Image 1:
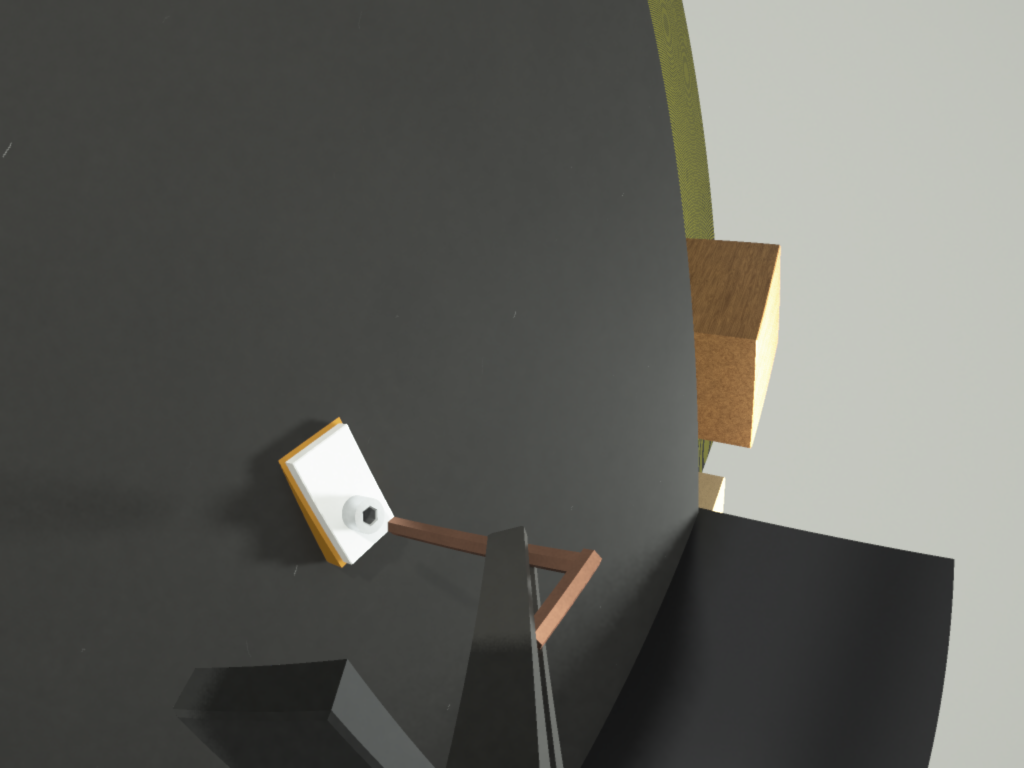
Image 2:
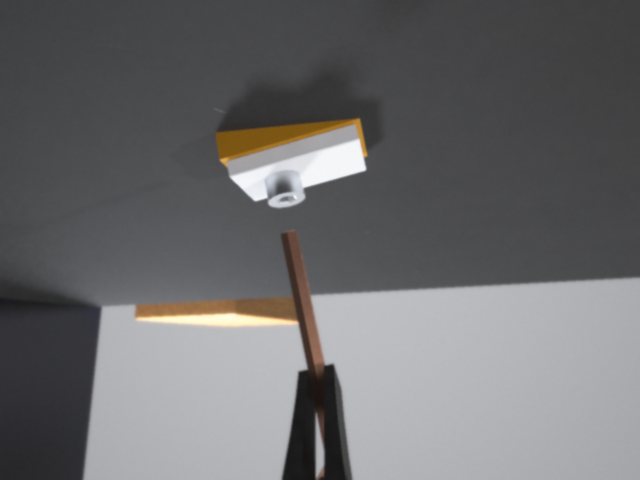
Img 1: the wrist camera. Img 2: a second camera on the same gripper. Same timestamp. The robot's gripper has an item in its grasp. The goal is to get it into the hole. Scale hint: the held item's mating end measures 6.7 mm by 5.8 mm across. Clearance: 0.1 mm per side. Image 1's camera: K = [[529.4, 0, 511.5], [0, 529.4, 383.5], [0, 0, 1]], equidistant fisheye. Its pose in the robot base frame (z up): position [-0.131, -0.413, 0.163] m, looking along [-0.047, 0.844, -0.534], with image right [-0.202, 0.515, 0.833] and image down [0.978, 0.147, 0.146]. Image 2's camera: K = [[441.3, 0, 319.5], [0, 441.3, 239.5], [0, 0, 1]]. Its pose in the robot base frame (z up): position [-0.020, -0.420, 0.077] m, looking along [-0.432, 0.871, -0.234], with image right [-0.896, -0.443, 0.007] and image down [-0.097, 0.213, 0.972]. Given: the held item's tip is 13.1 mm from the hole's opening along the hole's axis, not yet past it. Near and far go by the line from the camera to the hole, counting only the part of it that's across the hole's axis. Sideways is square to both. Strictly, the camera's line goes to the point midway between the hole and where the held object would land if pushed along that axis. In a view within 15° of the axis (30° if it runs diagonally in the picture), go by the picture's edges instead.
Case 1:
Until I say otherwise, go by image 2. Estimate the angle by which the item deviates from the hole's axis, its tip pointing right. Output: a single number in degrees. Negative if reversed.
0
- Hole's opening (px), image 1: (370, 516)
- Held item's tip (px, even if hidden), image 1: (393, 525)
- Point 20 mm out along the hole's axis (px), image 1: (403, 524)
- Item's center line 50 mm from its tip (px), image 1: (498, 549)
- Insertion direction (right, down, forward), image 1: [-0.78, 0.04, 0.62]
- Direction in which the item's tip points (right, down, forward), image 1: [-0.78, 0.04, 0.62]
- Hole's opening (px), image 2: (286, 199)
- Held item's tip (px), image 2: (288, 233)
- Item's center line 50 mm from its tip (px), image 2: (316, 369)
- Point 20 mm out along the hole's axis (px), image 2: (297, 249)
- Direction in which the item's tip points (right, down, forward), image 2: [-0.21, -0.94, 0.27]
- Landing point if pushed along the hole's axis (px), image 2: (282, 200)
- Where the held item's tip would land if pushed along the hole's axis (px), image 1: (371, 520)
